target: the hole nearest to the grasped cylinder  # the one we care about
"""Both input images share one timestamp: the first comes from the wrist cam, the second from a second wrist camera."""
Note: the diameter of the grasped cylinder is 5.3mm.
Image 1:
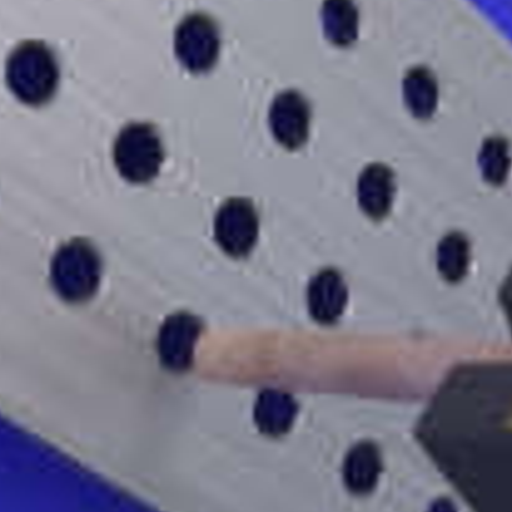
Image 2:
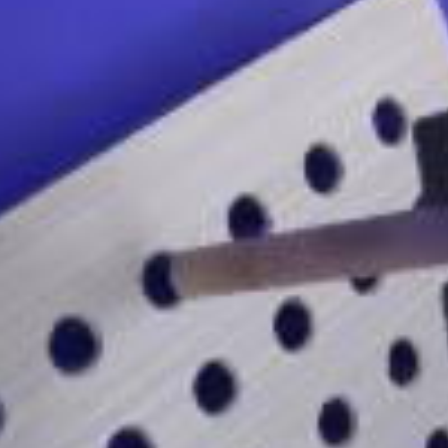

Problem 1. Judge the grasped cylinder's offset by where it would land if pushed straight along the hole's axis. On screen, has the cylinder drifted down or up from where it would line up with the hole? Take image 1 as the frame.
Down
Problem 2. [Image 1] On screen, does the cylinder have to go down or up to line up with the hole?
Up
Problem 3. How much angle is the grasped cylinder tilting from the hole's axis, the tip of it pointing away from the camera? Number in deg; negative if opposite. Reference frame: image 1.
+3.2
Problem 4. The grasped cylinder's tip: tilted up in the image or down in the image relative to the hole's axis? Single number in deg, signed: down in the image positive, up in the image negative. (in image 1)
-1.5
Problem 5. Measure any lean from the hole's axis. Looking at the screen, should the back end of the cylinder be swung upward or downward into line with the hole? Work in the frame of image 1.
upward
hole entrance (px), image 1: (184, 344)
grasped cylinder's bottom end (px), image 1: (216, 356)
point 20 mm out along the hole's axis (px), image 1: (313, 344)
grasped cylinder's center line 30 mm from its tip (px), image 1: (420, 369)
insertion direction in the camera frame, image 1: [-0.61, -0.03, 0.79]
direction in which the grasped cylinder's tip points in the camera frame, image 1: [-0.56, -0.05, 0.82]
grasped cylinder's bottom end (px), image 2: (190, 274)
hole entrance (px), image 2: (167, 280)
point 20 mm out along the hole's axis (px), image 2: (292, 274)
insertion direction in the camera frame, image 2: [-0.66, 0.06, 0.75]
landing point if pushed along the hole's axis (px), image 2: (159, 275)
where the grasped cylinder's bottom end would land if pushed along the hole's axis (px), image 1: (185, 356)
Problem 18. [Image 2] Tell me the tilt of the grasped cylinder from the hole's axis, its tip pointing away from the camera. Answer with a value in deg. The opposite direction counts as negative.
-0.5
